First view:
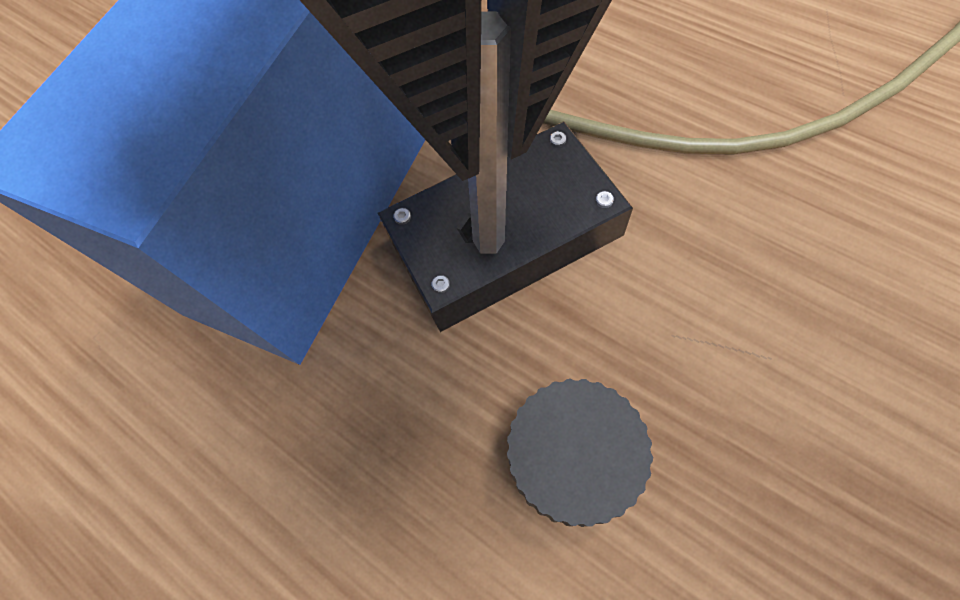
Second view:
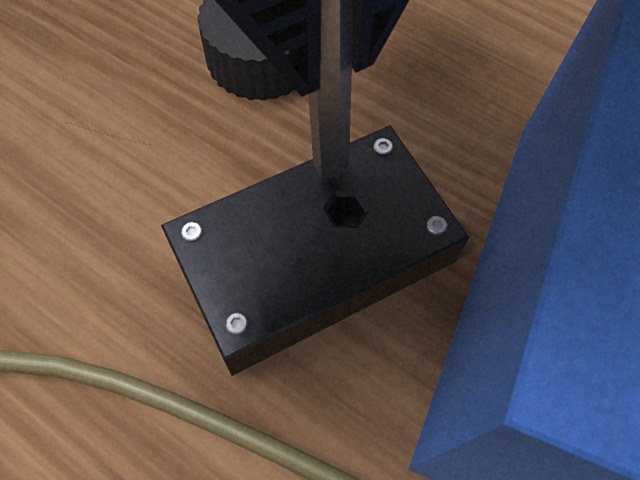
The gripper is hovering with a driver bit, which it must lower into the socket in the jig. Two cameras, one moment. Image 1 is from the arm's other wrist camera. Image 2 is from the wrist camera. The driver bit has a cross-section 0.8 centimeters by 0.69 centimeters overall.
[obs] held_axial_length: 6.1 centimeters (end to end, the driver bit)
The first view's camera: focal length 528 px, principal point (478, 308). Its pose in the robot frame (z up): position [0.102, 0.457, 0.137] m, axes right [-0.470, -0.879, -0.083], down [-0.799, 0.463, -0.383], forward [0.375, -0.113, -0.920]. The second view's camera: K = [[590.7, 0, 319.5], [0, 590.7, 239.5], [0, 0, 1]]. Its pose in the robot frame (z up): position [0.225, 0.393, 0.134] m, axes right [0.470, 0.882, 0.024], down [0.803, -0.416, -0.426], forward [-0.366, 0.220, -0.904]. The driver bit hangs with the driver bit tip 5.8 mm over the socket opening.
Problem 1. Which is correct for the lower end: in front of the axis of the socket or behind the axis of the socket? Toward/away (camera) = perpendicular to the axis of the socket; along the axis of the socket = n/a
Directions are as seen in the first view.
in front
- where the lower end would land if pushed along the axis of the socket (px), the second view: (330, 179)
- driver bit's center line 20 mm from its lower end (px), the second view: (329, 112)
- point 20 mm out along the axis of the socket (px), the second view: (352, 161)
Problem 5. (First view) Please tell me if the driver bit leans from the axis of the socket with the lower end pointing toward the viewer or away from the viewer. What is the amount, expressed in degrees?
1 degree toward
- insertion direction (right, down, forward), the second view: [-0.02, 0.43, 0.90]
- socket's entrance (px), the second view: (346, 209)
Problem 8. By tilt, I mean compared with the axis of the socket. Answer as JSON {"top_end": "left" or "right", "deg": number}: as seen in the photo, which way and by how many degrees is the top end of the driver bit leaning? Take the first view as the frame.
{"top_end": "right", "deg": 3}
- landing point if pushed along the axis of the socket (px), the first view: (490, 253)
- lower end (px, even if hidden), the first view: (488, 242)
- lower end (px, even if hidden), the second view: (331, 165)
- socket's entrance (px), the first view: (476, 227)
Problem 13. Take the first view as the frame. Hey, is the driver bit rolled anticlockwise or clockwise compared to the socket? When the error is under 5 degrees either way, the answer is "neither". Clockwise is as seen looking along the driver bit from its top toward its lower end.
neither
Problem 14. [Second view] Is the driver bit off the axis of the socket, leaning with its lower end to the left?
no
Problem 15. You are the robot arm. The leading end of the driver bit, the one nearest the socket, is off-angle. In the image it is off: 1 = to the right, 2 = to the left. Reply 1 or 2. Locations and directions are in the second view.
1
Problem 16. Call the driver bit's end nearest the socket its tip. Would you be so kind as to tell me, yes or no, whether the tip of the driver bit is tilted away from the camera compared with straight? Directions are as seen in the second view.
Yes
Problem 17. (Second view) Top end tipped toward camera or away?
toward
